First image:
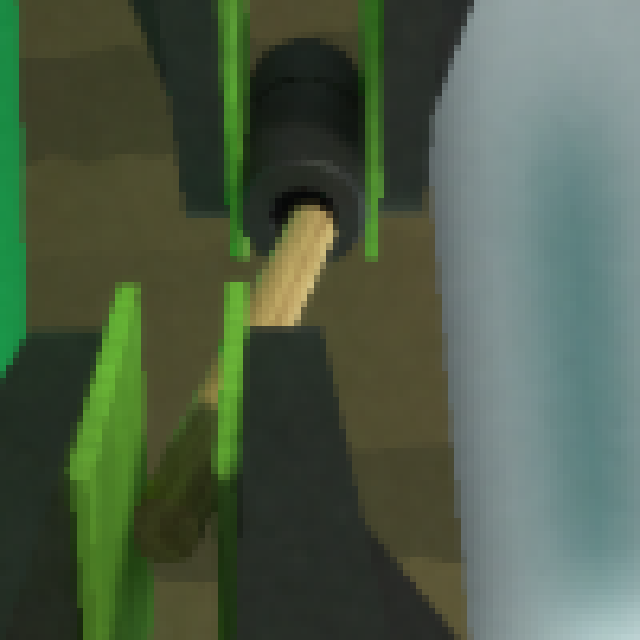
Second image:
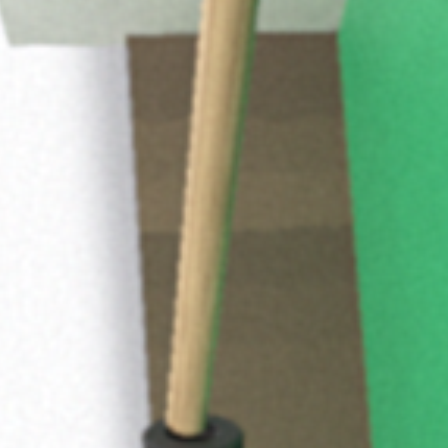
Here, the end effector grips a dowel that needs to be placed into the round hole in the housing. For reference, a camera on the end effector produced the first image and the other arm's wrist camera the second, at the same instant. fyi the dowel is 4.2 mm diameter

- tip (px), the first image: [310, 230]
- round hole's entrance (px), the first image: [302, 217]
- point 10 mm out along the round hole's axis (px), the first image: [301, 282]
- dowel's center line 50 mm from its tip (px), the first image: [189, 478]
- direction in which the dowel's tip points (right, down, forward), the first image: [0.15, -0.43, 0.89]
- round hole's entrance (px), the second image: [192, 431]
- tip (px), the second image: [186, 421]
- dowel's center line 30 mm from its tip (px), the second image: [217, 134]
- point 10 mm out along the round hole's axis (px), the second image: [189, 340]
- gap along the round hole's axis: 1 mm
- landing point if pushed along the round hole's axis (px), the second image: [186, 428]
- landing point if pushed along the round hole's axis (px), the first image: [310, 225]

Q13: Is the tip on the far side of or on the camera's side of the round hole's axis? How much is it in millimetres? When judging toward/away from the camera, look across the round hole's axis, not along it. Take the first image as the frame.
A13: far side, 1 mm

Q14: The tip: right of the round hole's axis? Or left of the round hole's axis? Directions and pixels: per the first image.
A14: right

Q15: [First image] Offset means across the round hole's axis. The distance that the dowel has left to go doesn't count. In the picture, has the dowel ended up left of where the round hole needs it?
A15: No

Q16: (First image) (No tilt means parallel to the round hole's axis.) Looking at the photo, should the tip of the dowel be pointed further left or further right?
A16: It should be pointed further left.

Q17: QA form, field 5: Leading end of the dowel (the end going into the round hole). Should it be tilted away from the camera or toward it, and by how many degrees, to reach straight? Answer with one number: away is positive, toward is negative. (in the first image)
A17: -15°
